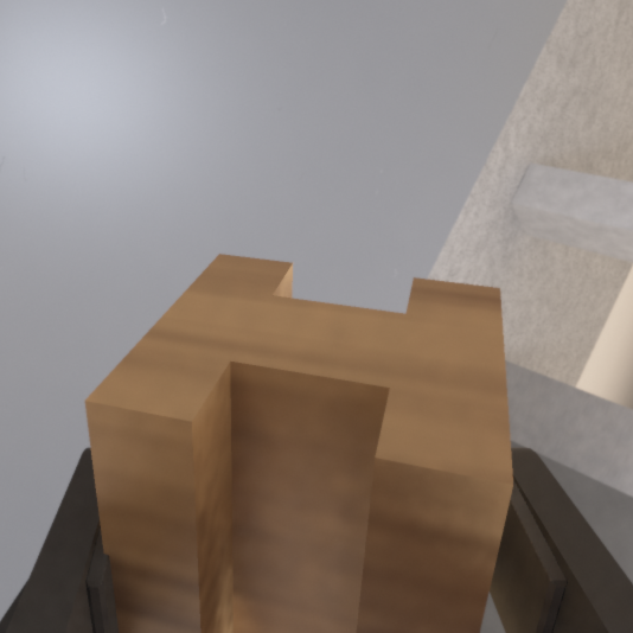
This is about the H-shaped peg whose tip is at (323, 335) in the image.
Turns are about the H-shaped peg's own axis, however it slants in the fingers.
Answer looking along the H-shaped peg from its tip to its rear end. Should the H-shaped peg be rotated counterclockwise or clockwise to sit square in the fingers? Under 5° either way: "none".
Counterclockwise

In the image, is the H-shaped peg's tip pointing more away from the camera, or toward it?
Toward
